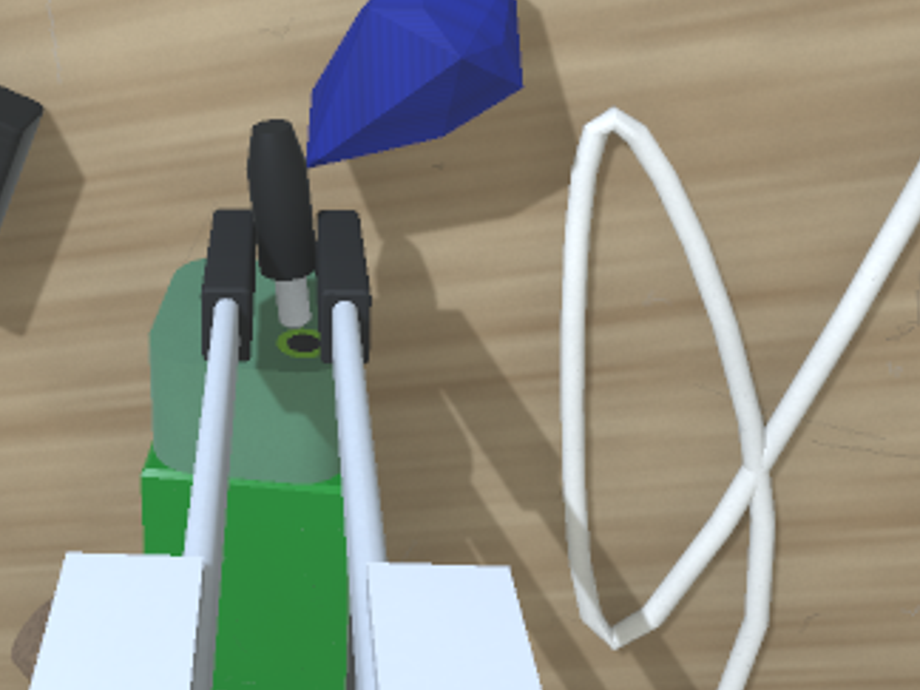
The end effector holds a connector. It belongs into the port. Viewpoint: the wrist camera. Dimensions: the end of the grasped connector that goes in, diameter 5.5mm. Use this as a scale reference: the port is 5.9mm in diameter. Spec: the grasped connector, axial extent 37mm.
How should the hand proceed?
Swing the connector's tail end 6° to the right, pivoting on its leading end. Shift the connector 1 mm to the right. Then push it straight in.
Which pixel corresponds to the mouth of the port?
(303, 343)
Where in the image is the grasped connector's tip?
(295, 322)
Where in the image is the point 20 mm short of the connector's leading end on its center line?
(282, 218)
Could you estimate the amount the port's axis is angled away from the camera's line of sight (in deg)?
58
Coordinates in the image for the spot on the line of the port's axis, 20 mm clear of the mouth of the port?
(304, 241)
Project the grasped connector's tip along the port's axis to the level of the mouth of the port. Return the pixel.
(295, 343)
